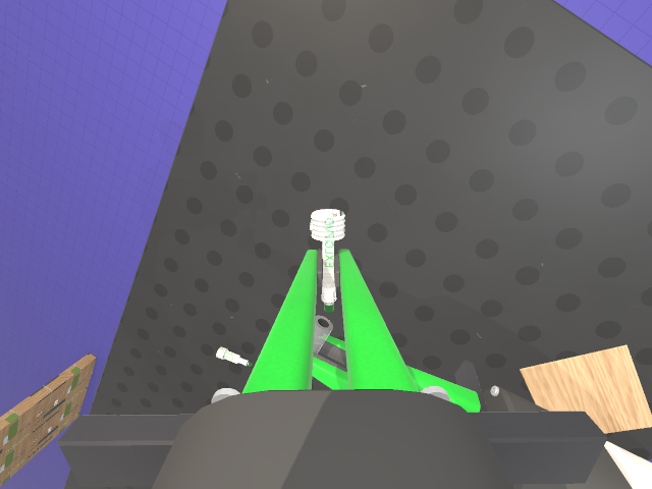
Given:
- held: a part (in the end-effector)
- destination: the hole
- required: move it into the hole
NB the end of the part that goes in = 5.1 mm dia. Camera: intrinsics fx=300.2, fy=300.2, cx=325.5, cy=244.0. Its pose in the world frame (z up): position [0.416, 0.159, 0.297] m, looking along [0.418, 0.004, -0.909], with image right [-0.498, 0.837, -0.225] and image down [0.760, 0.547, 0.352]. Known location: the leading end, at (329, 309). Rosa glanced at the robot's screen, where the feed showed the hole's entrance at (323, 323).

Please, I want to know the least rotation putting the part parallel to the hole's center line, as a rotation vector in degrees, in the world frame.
[2, -5, -27]

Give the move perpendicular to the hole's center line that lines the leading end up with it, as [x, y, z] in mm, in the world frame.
[-0.3, 0.8, 2.9]

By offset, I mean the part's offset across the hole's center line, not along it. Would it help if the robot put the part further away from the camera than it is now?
No

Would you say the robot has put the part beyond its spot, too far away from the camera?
Yes

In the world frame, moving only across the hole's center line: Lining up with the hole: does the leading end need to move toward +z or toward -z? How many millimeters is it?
+z, 2.9 mm

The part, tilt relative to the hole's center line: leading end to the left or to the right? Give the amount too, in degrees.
Right, 25.9°

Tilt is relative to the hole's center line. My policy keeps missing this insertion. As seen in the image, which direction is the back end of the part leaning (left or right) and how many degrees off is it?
Left, 25.9 degrees
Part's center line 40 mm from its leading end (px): (328, 233)
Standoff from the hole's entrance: 6.5 mm
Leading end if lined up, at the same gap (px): (329, 313)
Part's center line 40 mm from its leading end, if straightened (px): (369, 242)
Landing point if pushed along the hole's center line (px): (323, 319)
